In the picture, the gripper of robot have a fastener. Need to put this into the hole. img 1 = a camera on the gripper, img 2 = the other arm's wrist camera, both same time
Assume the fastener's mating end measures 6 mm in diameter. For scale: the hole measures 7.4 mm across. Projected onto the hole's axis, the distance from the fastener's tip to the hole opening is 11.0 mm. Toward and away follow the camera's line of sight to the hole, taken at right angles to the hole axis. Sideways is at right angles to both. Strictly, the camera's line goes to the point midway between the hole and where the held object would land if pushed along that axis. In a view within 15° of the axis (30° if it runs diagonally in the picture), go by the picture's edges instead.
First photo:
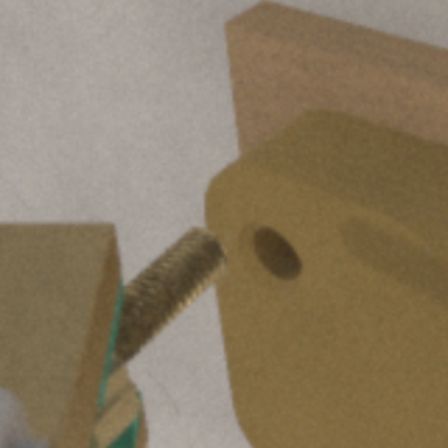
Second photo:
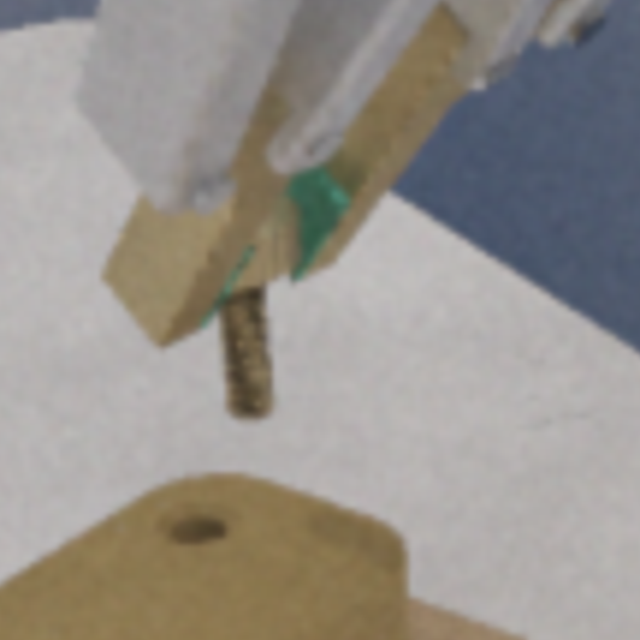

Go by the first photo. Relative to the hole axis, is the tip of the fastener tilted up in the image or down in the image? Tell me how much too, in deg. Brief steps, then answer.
Tip at (209, 249)
10 mm back along its center line: (146, 305)
If it were straight, that would be at (142, 300)
The difference has a component of 6.2 px down in the image
At about 10.12 px/mm, that's 6.2 / 10.12 = 0.6 mm
Its tail end leans asin(0.6 / 10) = 3° that way, so its tip points up in the image
Answer: 3° up
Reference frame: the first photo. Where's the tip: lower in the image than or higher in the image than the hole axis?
Higher
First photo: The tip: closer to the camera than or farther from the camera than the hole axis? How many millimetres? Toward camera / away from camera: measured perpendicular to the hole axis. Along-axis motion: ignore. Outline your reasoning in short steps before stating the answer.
The first photo: tip at (209, 249), hole at (270, 260)
The second photo: tip at (250, 410), hole at (197, 522)
Let g be the gap along the axis, d the offset away from the first photo's camera, and s the offset downward in the first photo
s ≈ -5.2 mm
In the first photo it looks 4.2 mm out along the axis: 0.81 g + 0.58 d + 0.02 s = 4.2
In the second photo it looks 7.7 mm across the axis (right is positive): -1.0 d + 0.07 s = 7.7
Solving: g = 11.1 mm, d = -8.1 mm
Answer: 8.1 mm closer
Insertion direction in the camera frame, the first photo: [0.61, -0.54, 0.58]
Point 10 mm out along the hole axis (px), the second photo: (189, 446)
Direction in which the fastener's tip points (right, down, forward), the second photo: [0.03, 0.74, 0.67]
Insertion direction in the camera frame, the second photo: [0.03, 0.78, 0.63]
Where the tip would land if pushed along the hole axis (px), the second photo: (257, 493)
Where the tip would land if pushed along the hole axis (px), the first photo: (274, 198)
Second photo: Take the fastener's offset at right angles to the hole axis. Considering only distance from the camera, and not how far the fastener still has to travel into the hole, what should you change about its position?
Move it closer to the camera
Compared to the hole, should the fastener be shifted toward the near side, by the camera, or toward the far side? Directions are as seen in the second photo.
Toward the near side, 5.8 mm.
